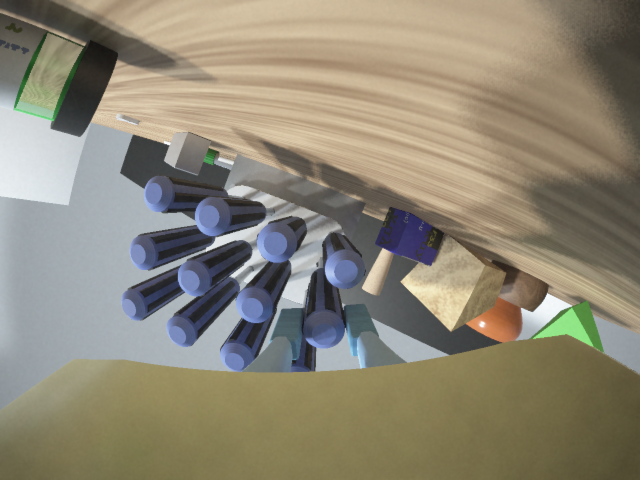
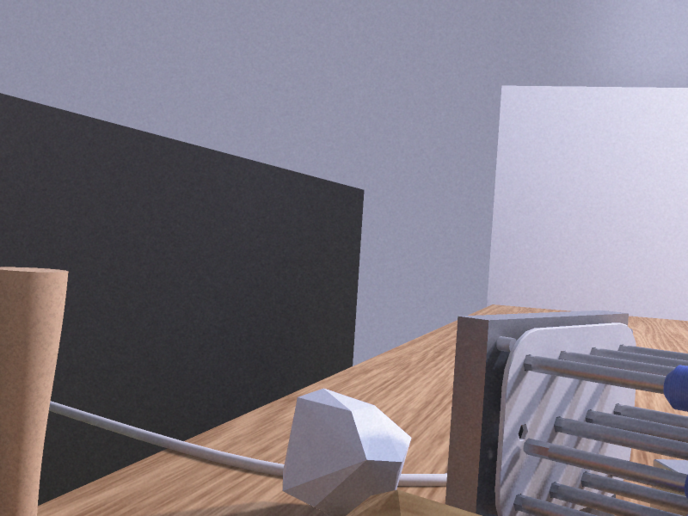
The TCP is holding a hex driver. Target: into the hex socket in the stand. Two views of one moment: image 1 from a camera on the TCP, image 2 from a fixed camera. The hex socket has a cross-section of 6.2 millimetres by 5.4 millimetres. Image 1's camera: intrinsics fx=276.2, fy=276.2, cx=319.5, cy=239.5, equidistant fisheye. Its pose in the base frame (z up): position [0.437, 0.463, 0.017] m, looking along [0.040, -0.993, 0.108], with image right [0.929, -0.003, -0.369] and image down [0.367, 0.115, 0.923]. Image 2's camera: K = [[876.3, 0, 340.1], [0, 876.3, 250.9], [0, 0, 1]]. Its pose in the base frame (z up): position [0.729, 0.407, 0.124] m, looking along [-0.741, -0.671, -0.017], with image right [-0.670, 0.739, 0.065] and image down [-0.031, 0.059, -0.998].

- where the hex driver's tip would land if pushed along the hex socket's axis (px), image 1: (322, 259)
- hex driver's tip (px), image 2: (526, 446)
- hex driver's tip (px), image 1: (322, 260)
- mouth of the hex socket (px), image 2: (523, 432)
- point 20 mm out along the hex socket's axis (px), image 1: (319, 270)
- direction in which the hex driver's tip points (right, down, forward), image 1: [0.00, -0.12, 0.99]
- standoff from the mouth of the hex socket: 1.8 mm
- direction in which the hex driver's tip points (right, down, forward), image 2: [-0.74, -0.06, 0.67]
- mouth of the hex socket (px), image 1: (319, 264)
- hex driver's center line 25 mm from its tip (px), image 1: (322, 266)
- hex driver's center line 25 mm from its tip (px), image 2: (592, 461)
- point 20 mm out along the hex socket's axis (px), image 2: (574, 444)
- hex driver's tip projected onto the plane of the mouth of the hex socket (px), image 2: (522, 444)
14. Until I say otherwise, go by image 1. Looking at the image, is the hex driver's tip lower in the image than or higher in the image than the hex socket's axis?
higher
